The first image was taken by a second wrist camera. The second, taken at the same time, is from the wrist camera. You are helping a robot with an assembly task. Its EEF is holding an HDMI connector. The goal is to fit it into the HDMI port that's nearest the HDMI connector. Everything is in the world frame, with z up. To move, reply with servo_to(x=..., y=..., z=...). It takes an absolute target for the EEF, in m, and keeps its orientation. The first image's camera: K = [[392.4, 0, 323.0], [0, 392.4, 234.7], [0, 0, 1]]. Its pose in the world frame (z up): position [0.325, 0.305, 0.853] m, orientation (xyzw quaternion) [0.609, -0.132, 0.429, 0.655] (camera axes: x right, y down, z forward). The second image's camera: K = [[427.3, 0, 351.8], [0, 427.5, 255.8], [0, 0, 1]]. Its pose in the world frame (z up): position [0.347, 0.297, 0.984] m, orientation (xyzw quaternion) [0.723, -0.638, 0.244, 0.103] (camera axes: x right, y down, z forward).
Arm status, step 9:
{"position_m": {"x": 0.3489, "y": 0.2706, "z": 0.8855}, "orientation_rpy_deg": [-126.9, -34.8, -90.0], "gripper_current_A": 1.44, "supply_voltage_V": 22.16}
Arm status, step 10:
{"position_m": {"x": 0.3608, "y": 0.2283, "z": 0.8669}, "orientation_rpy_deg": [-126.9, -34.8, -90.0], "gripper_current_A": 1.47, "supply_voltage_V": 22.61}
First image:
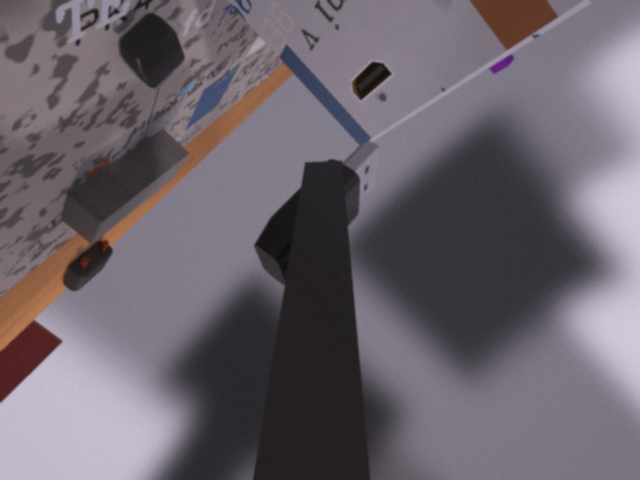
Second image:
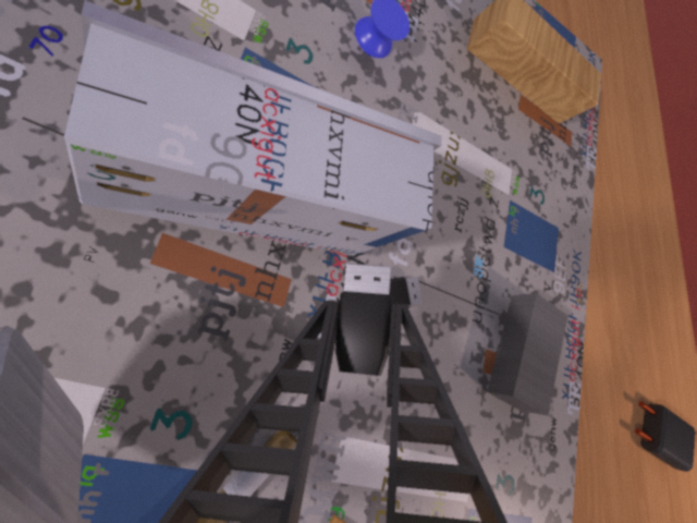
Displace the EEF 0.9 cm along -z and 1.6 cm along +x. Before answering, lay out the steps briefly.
Now at {"x": 0.3608, "y": 0.2283, "z": 0.8669}
Move by {"x": 0.0160, "y": 0.0000, "z": -0.0090}
x: 0.3608 + 0.0160 = 0.3768
y: 0.2283 + 0.0000 = 0.2283
z: 0.8669 - 0.0090 = 0.8579
So: servo_to(x=0.3768, y=0.2283, z=0.8579)
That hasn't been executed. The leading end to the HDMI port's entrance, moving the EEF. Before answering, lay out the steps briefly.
Now at {"x": 0.3608, "y": 0.2283, "z": 0.8669}
Move by {"x": 0.0167, "y": -0.0019, "z": -0.0128}
x: 0.3608 + 0.0167 = 0.3775
y: 0.2283 - 0.0019 = 0.2264
z: 0.8669 - 0.0128 = 0.8541
So: servo_to(x=0.3775, y=0.2264, z=0.8541)
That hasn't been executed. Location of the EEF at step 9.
{"x": 0.3489, "y": 0.2706, "z": 0.8855}
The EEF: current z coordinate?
0.8669 m
